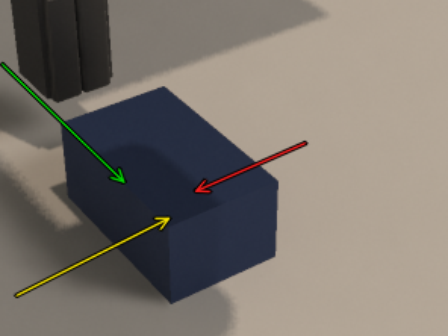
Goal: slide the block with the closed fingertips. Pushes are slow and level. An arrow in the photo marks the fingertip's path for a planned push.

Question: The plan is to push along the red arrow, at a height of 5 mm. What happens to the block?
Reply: It slides along with almost no turn.
